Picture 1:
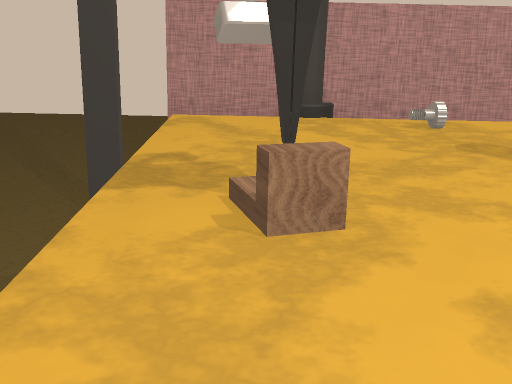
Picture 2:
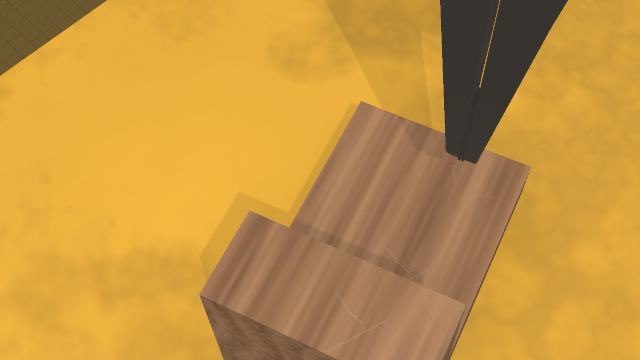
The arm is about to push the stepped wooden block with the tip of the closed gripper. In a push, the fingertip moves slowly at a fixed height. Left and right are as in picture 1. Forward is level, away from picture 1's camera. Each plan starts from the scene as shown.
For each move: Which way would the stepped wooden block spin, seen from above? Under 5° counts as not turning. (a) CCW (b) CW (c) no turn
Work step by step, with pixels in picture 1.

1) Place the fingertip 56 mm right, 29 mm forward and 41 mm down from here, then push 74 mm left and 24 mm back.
Center of mass: (289, 192)
Path: (351, 187) to (263, 193)
Looking along the push, its line passes 46 mm right of the center of mass.
Pushing on the right turns it counterclockwise.
Answer: a

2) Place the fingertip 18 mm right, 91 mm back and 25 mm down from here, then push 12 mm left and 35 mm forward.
Center of mass: (289, 192)
Path: (323, 211) to (300, 195)
The line of the push goes through the center of mass.
That leaves almost no lever to turn it.
Answer: c

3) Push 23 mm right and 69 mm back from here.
Center of mass: (289, 192)
Path: (288, 143) to (328, 164)
Looking along the push, its line passes 12 mm left of the center of mass.
Pushing on the left turns it clockwise.
Answer: b

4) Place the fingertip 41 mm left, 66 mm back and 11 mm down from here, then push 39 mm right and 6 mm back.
Center of mass: (289, 192)
Path: (230, 178) to (290, 181)
Looking along the push, its line passes 34 mm right of the center of mass.
Pushing on the right turns it counterclockwise.
Answer: a

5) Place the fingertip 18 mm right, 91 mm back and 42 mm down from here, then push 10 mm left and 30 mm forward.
Center of mass: (289, 192)
Path: (321, 237) to (302, 221)
The line of the push goes through the center of mass.
That leaves almost no lever to turn it.
Answer: c

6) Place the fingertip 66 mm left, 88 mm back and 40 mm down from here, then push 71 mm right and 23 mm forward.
Center of mass: (289, 192)
Path: (189, 230) to (298, 220)
Looking along the push, its line passes 26 mm right of the center of mass.
Pushing on the right turns it counterclockwise.
Answer: a
